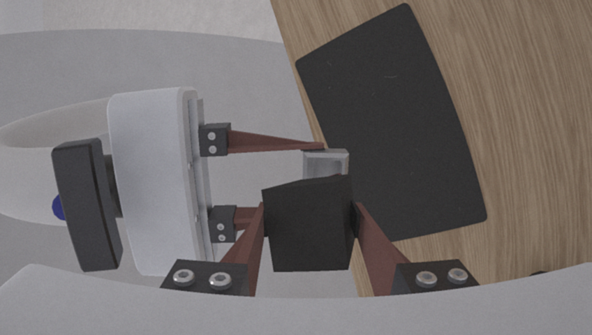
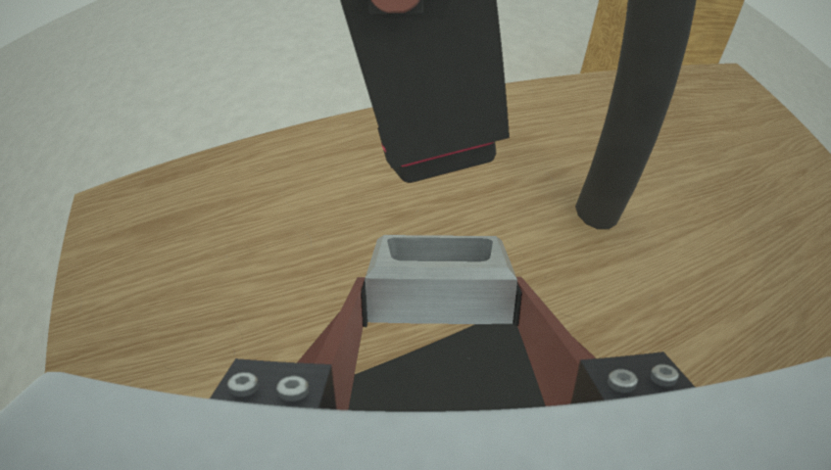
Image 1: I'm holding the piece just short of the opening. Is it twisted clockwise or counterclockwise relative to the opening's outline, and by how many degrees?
Counterclockwise, 11 degrees.
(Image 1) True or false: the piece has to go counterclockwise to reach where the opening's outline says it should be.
False.
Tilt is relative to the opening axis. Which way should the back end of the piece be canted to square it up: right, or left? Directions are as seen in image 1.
It should be canted right.
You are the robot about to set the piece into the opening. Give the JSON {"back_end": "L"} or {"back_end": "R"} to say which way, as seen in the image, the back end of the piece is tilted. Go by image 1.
{"back_end": "L"}
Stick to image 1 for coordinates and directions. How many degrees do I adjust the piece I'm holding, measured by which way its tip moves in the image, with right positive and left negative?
-12°
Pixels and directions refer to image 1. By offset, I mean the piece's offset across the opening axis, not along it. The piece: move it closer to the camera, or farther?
Closer
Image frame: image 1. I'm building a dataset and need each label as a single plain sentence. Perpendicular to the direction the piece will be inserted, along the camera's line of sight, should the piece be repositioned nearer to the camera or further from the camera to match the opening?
It should be repositioned nearer to the camera.
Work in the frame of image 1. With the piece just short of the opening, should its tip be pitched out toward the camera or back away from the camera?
Out toward the camera
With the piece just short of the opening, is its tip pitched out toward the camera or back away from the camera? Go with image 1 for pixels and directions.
Back away from the camera
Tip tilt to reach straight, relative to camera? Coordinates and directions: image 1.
16° toward the camera.
